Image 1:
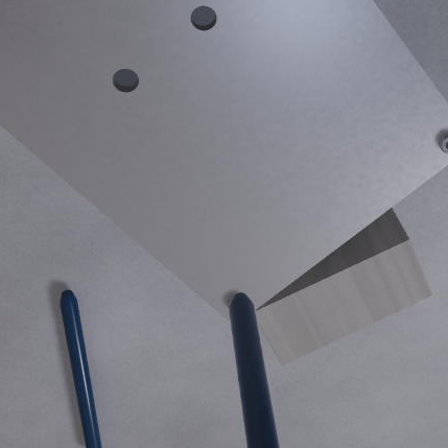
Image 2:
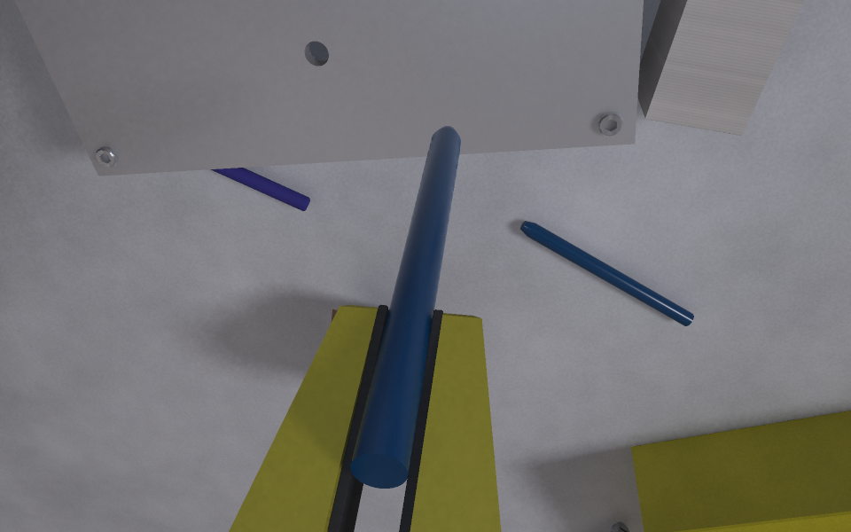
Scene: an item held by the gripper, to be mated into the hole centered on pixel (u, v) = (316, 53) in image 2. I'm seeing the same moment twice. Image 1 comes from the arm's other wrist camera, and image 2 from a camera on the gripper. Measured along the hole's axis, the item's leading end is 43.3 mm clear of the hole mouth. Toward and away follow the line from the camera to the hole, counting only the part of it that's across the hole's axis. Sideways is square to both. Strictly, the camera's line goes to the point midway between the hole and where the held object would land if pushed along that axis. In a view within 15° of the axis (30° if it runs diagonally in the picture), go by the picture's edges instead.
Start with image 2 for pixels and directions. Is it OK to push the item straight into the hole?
Not yet. Shift the item 27 mm left and 20 mm away from the camera. Then push it straight in.
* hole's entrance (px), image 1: [125, 80]
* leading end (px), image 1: [240, 298]
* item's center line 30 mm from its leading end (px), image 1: [260, 425]
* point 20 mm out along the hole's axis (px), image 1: [123, 118]
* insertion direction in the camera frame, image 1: [-0.24, -0.42, 0.87]
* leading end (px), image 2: [447, 134]
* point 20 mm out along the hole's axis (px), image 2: [288, 86]
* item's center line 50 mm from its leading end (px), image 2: [400, 368]
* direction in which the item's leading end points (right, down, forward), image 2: [0.11, -0.60, 0.79]
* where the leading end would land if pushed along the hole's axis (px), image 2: [470, 48]
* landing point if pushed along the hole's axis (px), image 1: [220, 185]
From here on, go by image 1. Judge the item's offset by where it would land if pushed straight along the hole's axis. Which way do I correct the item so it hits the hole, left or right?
left
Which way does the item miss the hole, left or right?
right
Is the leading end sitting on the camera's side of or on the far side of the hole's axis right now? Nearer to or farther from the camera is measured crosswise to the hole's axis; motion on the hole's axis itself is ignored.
far side
